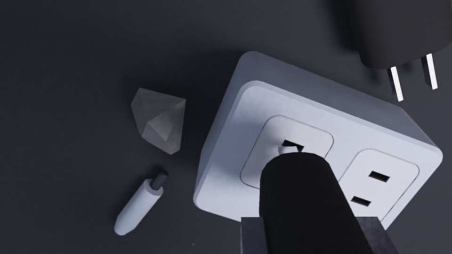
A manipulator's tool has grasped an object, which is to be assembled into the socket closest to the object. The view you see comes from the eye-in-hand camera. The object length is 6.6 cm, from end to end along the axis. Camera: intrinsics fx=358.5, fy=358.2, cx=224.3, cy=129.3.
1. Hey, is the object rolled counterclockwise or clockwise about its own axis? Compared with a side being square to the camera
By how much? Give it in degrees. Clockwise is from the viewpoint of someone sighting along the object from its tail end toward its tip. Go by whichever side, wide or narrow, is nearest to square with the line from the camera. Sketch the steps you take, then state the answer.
Across its tip, its midline runs from (276, 163) to (294, 163)
Square to the camera, that would run from (277, 165) to (294, 161)
So it's rolled about 17° clockwise
Answer: clockwise, 17 degrees
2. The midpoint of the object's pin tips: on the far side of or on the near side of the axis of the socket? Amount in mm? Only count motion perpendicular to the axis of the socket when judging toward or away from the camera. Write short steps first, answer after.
Tip at (285, 163), socket at (285, 159)
Gap along the axis ≈ 2.1 mm
Pushed straight in, it lands at (285, 160)
Its miss has a component of 0.3 px to the far side
Scale that way ≈ 2.28 px/mm
Offset = 0.3 / 2.28 = 0.1 mm
Answer: far side, 0.1 mm
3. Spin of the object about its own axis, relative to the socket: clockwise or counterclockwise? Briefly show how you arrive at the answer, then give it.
Across its tip, its midline runs from (276, 163) to (294, 163)
Matched to the socket, that would run from (277, 160) to (293, 166)
So it's rolled about 21° counterclockwise
Answer: counterclockwise
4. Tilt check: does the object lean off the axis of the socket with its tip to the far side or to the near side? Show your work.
If it were straight, the object would be seen about 35° from end-on
It's seen about 33° from end-on
Its tail end leans 35 - 33 = 2° to the near side, so its tip points to the far side
Answer: far side
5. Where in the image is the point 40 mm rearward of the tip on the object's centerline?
(308, 244)
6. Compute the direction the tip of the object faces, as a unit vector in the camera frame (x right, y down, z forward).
[0.01, -0.44, 0.90]
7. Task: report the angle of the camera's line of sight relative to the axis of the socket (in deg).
34 degrees
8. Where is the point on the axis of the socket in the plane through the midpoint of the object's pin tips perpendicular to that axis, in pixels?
(285, 163)
